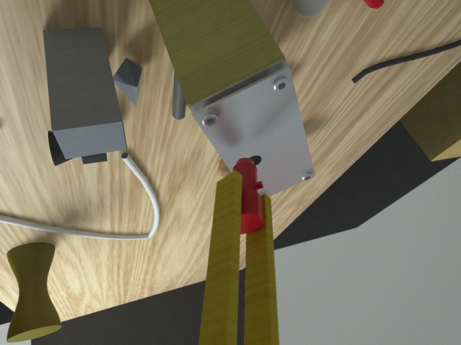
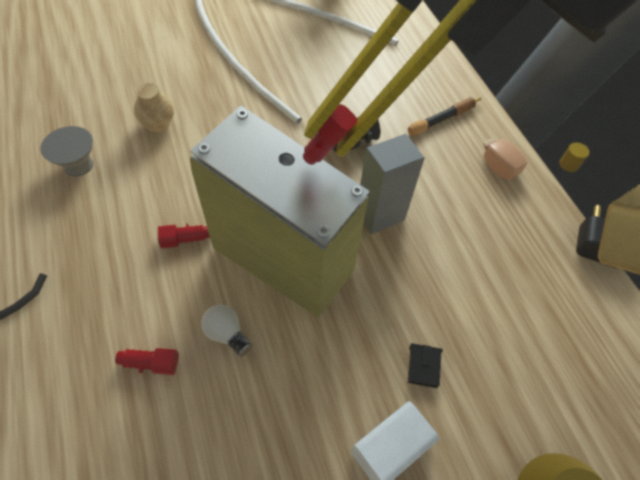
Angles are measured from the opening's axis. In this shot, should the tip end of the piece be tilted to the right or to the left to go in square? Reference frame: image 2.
It should be tilted to the right.
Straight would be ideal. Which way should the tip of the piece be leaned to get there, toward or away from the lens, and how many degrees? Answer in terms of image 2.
Away from the lens, 6°
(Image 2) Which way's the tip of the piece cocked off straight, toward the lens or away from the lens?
Toward
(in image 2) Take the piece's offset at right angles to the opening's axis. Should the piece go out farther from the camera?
Yes
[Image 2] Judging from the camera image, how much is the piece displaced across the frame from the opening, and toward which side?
12.6 mm toward the right
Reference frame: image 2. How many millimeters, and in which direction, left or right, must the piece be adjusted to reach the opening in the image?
12.6 mm, left
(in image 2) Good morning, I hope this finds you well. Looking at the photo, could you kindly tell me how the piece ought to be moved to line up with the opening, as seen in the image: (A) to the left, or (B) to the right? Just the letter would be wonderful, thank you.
A
